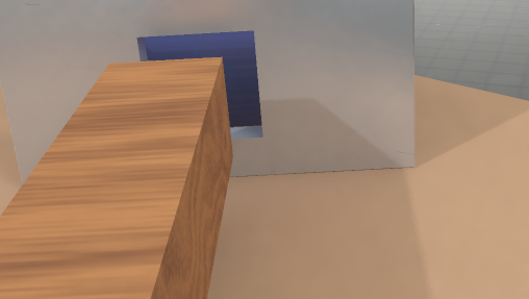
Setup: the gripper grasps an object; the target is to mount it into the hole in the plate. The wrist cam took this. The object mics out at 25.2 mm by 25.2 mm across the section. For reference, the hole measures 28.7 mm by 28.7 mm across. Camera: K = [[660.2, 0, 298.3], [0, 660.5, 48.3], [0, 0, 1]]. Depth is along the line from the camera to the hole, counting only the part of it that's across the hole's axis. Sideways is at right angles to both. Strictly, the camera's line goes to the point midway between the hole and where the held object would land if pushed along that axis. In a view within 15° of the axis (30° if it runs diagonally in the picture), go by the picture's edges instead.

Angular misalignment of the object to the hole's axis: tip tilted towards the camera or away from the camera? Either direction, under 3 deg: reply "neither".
neither
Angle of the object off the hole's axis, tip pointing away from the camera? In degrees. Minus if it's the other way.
-2
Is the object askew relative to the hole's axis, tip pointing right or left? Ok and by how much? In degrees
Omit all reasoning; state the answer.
Left, 1 deg
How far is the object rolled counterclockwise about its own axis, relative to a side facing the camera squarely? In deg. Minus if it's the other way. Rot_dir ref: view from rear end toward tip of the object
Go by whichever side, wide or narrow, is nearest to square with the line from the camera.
+27
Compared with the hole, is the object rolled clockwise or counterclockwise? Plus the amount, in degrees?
0 deg
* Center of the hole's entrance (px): (201, 88)
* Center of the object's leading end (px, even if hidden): (173, 108)
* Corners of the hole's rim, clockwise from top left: (136, 37), (253, 30), (263, 137), (152, 143)
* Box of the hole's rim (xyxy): [136, 30, 263, 143]
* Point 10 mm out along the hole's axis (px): (195, 104)
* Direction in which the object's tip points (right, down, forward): [0.00, -0.36, 0.93]
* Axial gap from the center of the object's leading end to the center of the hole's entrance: 14 mm
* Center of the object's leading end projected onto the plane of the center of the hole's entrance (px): (184, 85)
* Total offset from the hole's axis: 4 mm
